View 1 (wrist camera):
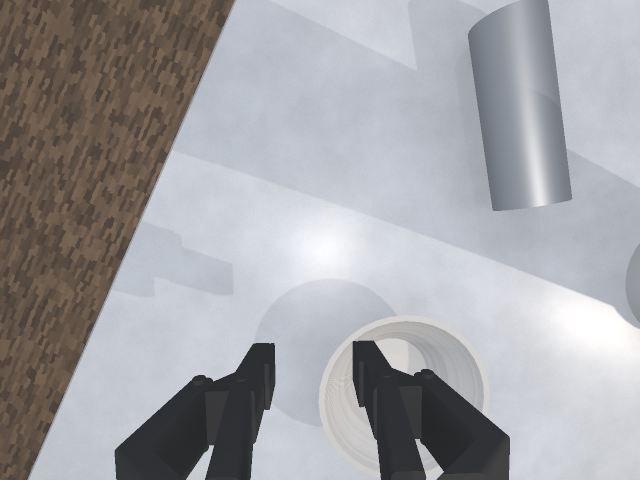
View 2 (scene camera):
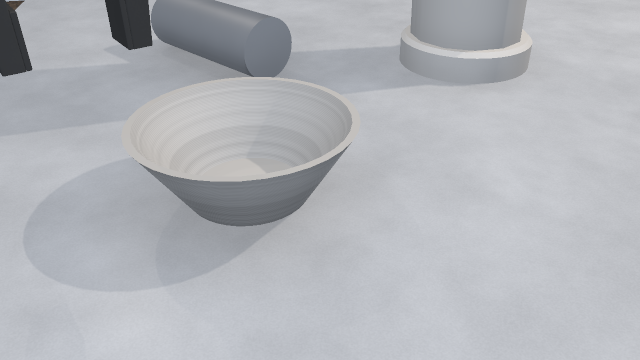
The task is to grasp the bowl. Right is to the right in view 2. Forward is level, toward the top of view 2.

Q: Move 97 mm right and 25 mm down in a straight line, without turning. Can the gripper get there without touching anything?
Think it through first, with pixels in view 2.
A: Path of the gripper's tip: (75, 53) to (316, 107)
Height above the table: 67 mm to 42 mm
Nothing is in the way.
Answer: Yes
